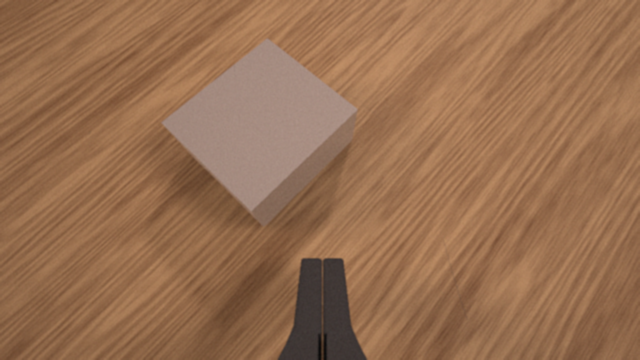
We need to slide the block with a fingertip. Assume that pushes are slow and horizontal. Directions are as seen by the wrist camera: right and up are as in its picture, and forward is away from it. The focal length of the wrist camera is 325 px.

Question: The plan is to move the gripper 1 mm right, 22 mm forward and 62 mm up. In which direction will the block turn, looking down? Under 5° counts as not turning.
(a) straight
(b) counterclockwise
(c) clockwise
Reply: b
